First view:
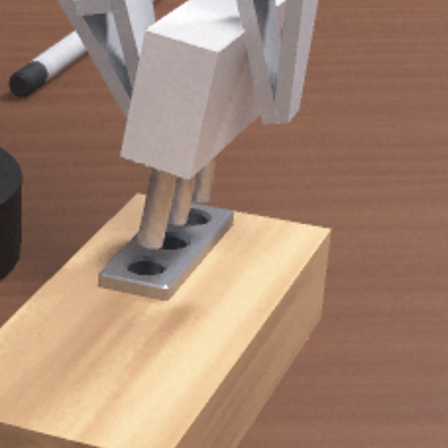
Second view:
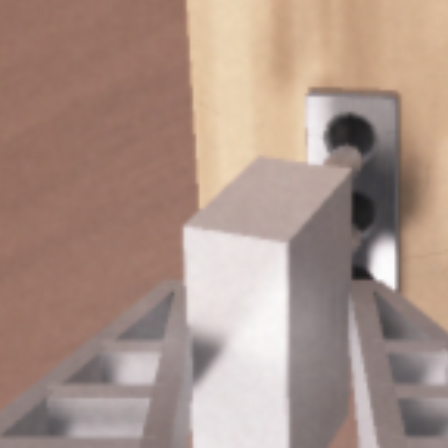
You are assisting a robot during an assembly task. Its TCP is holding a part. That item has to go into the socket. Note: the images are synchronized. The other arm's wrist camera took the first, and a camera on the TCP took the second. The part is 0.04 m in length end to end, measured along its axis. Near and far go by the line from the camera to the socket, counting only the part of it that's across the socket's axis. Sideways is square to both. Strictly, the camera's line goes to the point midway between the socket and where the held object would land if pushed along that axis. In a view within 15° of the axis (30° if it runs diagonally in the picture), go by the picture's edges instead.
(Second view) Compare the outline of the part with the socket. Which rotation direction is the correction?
Counterclockwise
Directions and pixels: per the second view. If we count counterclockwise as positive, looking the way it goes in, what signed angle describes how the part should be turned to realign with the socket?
2°
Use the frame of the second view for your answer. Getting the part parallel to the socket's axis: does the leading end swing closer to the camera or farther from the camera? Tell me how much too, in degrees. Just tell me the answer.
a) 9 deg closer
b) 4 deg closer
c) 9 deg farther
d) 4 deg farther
d
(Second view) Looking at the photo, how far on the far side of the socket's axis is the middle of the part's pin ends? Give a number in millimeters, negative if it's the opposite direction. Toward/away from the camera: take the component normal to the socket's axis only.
+1.8
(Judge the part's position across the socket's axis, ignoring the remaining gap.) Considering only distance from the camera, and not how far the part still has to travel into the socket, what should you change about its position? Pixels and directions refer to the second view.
Move it closer to the camera
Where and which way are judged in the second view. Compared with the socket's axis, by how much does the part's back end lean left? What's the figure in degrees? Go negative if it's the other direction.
+7
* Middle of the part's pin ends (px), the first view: (174, 219)
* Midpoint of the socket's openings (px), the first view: (168, 240)
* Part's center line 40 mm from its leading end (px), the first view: (220, 13)
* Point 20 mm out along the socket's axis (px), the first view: (175, 138)
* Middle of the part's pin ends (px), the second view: (346, 236)
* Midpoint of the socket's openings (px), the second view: (351, 215)
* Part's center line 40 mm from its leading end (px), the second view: (238, 372)
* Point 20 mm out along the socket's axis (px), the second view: (324, 274)
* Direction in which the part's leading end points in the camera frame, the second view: [0.37, -0.38, 0.85]
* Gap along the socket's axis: 3.6 mm
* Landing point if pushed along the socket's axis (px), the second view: (350, 226)
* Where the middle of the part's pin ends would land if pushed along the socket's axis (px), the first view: (173, 236)
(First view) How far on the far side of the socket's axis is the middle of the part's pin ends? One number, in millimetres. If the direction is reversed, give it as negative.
+1.7
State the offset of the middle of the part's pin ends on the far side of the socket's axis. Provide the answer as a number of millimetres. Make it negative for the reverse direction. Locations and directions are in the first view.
+1.7
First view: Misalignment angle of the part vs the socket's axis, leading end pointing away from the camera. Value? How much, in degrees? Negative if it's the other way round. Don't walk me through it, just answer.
+2
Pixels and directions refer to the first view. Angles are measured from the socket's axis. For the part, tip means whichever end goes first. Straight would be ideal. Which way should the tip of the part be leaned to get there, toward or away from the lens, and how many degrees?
Toward the lens, 2°
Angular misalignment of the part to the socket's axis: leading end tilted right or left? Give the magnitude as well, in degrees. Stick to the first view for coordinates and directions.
Left, 8 deg
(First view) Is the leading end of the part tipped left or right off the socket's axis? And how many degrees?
Left, 8 deg
